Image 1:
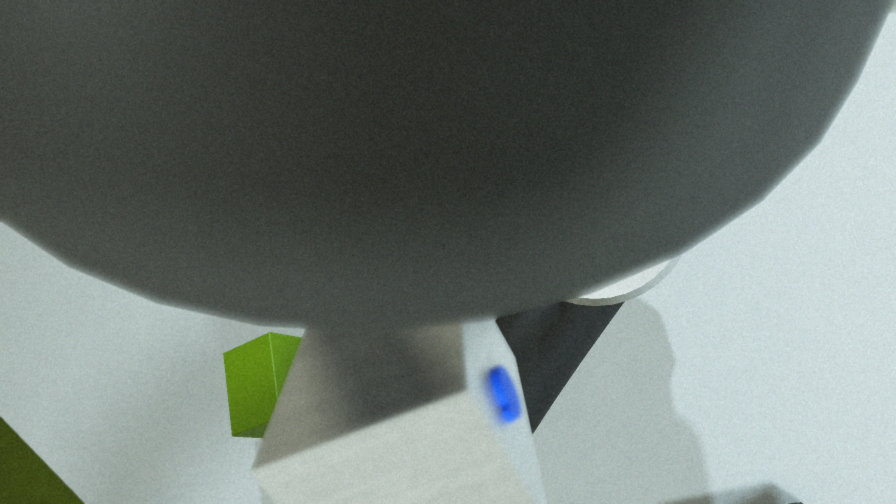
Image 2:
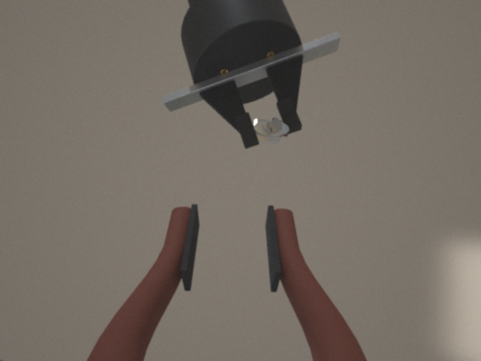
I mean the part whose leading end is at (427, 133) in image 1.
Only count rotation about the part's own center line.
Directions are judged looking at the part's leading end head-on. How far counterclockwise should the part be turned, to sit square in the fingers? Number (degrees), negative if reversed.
24
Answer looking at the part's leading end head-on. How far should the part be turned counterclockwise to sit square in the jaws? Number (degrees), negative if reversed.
24
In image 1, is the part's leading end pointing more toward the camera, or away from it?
Away
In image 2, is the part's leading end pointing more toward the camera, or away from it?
Toward
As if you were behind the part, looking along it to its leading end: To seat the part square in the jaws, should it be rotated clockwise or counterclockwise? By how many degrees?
Clockwise, 24°
